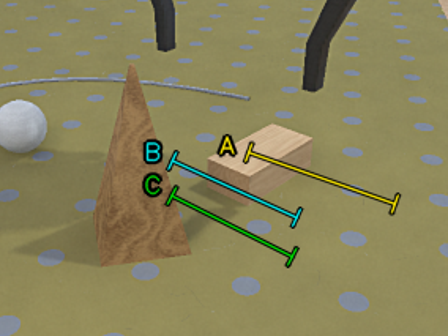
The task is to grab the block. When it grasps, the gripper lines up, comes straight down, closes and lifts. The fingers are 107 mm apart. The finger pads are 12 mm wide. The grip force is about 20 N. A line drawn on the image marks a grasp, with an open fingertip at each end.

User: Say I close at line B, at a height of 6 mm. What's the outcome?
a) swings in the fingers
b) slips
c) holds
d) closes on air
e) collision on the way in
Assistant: c
